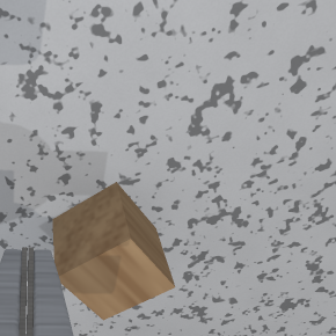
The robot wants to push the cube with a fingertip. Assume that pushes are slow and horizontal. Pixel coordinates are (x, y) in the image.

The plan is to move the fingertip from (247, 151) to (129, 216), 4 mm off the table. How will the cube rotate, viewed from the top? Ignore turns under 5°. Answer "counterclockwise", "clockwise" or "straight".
straight
